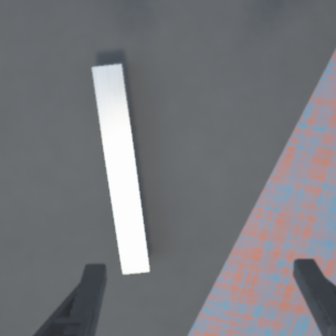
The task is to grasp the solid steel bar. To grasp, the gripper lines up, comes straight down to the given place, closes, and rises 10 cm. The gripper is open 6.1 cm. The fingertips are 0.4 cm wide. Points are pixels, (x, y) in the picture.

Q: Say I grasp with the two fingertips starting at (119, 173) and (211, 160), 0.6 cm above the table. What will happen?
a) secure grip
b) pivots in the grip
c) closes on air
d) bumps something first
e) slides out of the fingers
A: d
